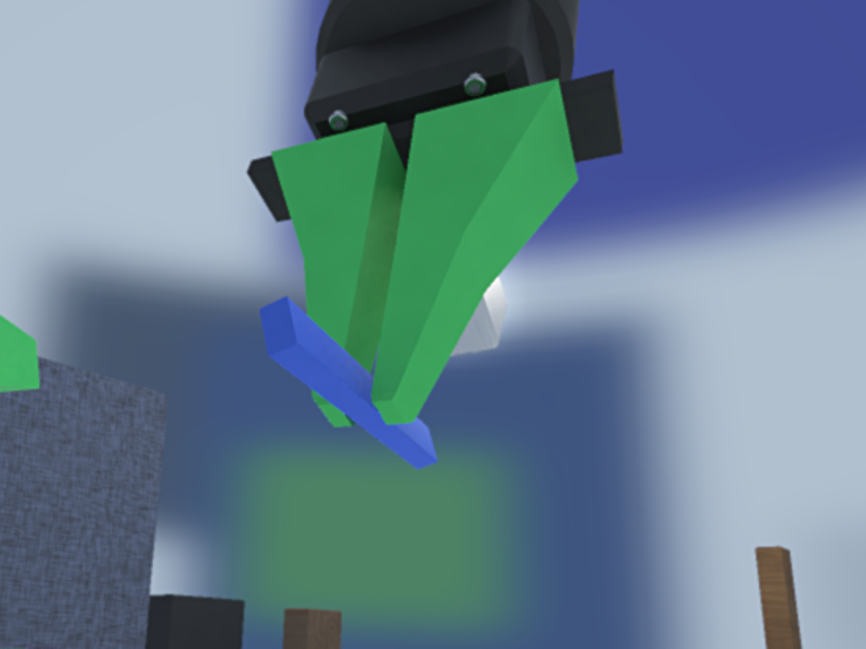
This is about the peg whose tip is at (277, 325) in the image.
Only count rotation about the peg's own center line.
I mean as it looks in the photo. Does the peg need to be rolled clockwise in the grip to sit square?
yes
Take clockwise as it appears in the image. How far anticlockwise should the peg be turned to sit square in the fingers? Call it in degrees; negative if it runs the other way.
-19
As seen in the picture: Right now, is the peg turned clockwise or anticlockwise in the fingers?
anticlockwise
